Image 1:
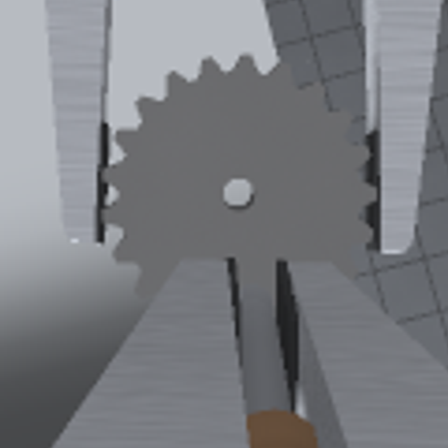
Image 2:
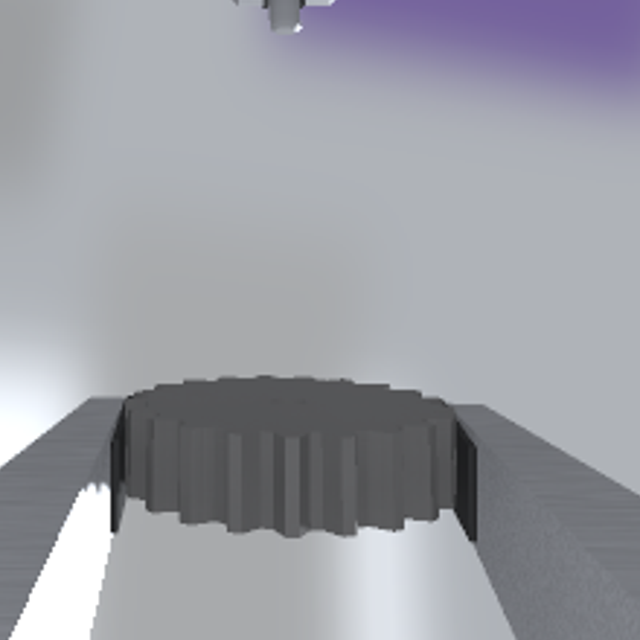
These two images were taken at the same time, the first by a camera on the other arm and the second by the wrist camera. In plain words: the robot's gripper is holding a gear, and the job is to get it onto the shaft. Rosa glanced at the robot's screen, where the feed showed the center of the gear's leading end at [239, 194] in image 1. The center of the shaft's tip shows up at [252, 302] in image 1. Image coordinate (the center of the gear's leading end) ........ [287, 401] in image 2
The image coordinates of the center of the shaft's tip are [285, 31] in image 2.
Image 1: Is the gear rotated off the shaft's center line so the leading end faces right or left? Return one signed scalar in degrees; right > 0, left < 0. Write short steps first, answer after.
Leading end at [239, 194]
10 mm back along its center line: [237, 191]
If it were straight, that would be at [237, 181]
The difference has a component of 1.6 px left
At about 5.27 px/mm, that's 1.6 / 5.27 = 0.3 mm
Its back end leans asin(0.3 / 10) = 2° that way, so its leading end points right
Answer: +2
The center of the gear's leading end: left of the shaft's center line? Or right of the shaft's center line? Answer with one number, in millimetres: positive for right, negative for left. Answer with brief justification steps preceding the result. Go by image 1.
Leading end at [239, 194], shaft at [252, 302]
Gap along the axis ≈ 61.1 mm
Pushed straight on, it lands at [254, 312]
Its miss has a component of 0.9 px right
Scale that way ≈ 7.47 px/mm
Offset = 0.9 / 7.47 = 0.1 mm
Answer: +0.1
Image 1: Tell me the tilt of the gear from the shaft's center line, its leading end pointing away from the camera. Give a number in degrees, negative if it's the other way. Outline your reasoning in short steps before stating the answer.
Leading end at [239, 194]
10 mm back along its center line: [237, 191]
If it were straight, that would be at [237, 181]
The difference has a component of 9.7 px away from the camera
At about 5.33 px/mm, that's 9.7 / 5.33 = 1.8 mm
Its back end leans asin(1.8 / 10) = 10° that way, so its leading end points towards the camera
Answer: -10
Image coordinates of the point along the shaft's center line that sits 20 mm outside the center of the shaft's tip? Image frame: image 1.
[246, 256]
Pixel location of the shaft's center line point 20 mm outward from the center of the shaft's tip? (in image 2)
[286, 141]
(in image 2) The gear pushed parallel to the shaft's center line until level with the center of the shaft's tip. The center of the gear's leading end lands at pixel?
[283, 33]
